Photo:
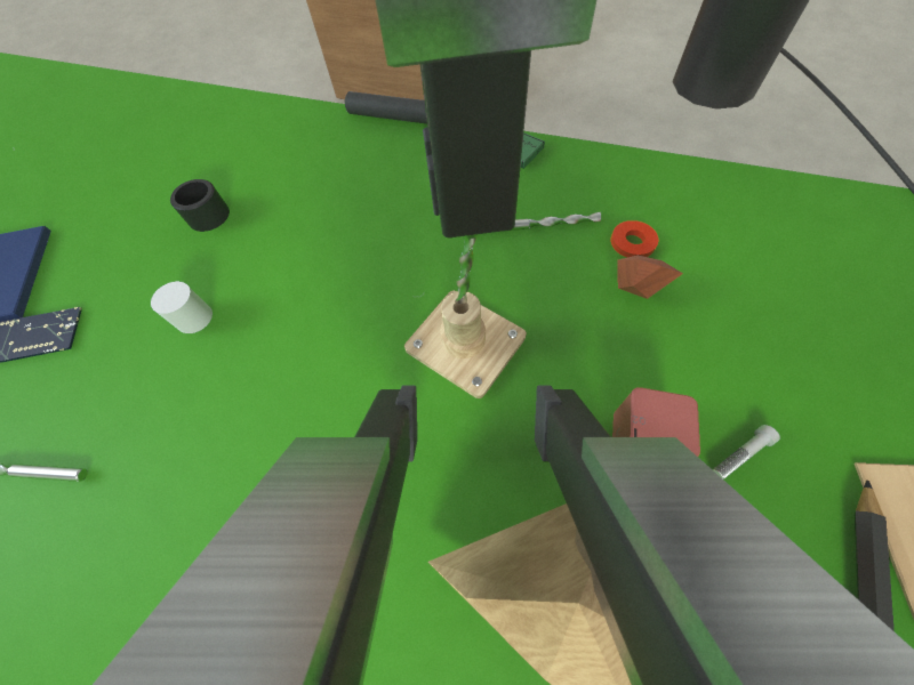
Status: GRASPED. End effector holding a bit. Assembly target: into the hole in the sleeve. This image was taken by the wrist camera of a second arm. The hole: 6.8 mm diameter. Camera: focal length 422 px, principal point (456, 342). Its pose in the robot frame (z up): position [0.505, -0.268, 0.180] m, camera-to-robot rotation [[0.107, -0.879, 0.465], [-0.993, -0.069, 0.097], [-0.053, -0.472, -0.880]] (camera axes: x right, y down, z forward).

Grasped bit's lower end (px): (460, 301)
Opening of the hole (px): (460, 307)
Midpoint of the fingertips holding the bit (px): (470, 191)
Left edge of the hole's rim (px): (452, 307)
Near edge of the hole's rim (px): (461, 314)
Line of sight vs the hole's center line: 33.1°
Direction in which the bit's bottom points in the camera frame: [-0.06, 0.48, 0.88]
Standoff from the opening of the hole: 2.8 mm
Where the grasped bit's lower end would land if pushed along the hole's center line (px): (461, 304)
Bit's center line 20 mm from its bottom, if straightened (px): (458, 271)

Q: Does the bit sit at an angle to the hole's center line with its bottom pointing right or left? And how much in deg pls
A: 6.6° left

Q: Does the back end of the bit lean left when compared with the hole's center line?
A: No

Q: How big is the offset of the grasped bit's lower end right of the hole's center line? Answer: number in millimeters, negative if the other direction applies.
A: 0.1

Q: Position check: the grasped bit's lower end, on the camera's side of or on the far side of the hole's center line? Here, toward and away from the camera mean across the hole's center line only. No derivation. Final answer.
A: Far side

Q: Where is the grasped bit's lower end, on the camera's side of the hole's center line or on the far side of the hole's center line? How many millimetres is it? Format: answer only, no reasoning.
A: 1.2 mm to the far side

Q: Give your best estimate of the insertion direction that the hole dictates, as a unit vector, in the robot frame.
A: [0.00, 0.00, -1.00]

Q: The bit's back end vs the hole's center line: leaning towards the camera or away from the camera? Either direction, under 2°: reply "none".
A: none

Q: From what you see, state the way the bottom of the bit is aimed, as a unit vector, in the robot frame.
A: [-0.02, 0.11, -0.99]
